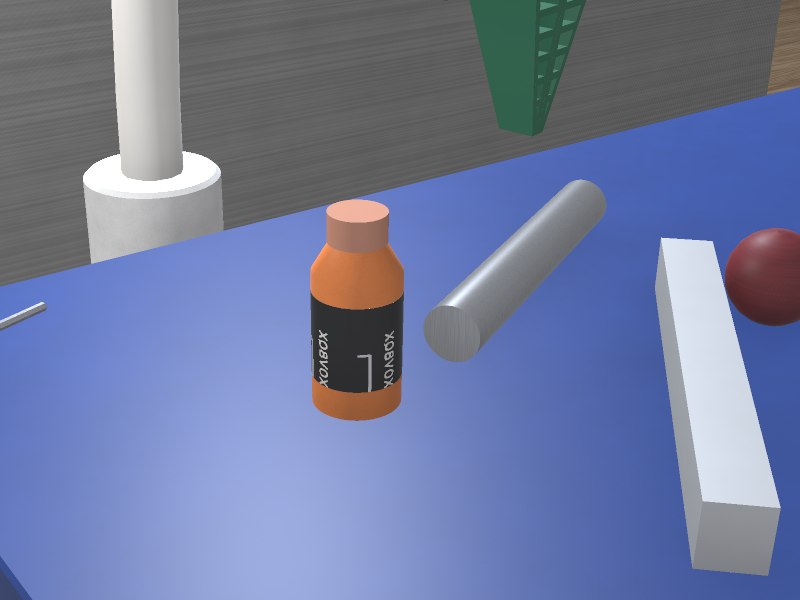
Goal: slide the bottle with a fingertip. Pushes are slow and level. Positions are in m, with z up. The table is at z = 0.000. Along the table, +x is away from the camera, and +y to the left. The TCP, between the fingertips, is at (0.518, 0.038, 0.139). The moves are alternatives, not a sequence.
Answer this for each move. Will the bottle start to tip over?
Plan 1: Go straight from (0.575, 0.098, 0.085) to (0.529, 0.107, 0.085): Yes.
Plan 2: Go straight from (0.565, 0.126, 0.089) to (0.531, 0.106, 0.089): Yes.
